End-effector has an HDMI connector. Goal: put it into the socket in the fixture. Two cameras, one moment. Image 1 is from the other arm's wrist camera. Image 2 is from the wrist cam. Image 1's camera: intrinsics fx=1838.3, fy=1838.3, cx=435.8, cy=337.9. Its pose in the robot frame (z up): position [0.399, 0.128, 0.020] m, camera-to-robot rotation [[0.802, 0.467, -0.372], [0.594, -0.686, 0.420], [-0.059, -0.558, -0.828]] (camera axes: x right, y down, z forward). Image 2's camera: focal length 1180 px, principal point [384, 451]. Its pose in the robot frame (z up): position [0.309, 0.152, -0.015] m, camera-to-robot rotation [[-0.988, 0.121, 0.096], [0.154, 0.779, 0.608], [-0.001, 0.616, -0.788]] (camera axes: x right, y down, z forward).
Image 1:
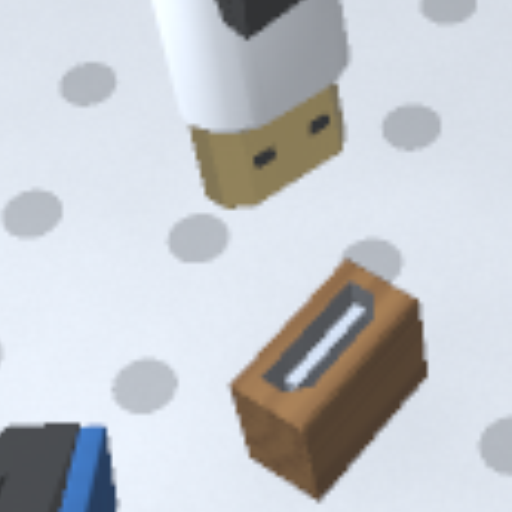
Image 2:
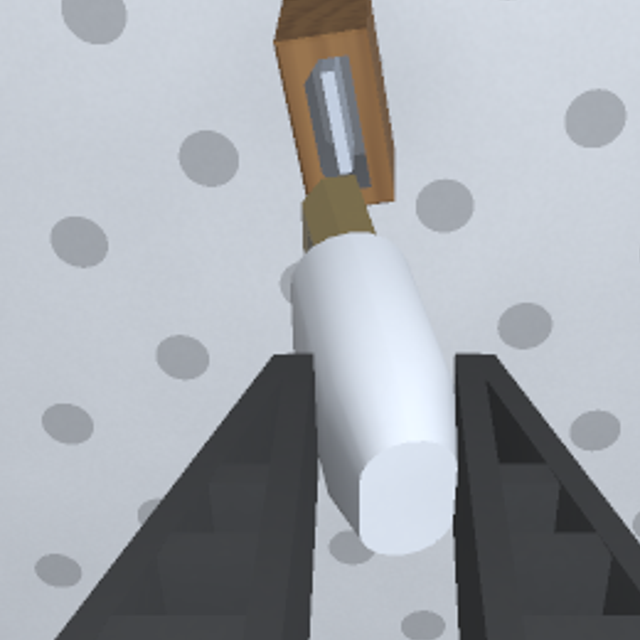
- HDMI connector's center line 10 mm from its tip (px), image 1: [264, 76]
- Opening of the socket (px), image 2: [336, 127]
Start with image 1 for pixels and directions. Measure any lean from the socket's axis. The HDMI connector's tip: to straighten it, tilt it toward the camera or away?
Away, by 15°.
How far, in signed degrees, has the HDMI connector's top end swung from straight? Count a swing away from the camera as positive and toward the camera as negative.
+15°
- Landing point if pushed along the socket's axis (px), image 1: [318, 342]
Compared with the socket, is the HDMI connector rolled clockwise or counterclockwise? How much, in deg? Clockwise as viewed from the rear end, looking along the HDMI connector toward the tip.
Clockwise, 9°
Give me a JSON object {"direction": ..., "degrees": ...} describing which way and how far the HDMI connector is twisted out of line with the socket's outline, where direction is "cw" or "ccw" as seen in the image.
{"direction": "cw", "degrees": 9}
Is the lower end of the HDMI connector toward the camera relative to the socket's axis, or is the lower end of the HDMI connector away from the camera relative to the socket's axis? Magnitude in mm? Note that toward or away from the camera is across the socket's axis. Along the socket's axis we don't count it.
Toward, 0.2 mm
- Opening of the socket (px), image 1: [325, 339]
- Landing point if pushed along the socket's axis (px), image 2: [338, 120]
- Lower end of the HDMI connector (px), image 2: [328, 246]
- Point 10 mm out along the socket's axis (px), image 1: [313, 282]
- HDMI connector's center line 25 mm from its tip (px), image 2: [392, 450]
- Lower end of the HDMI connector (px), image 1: [283, 170]
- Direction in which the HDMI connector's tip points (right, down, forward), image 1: [0.11, 0.74, 0.66]
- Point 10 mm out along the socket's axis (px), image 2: [333, 167]
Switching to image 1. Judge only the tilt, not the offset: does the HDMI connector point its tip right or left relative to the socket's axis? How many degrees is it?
0°
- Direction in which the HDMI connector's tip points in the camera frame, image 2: [-0.21, -0.70, 0.68]
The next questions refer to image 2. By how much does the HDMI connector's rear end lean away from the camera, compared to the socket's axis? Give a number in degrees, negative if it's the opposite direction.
7
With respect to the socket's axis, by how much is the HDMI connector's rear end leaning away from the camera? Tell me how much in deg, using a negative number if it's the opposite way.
7
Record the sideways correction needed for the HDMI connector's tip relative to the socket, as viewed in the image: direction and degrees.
Right, 13°
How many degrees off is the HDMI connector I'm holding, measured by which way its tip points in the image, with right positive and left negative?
-13°
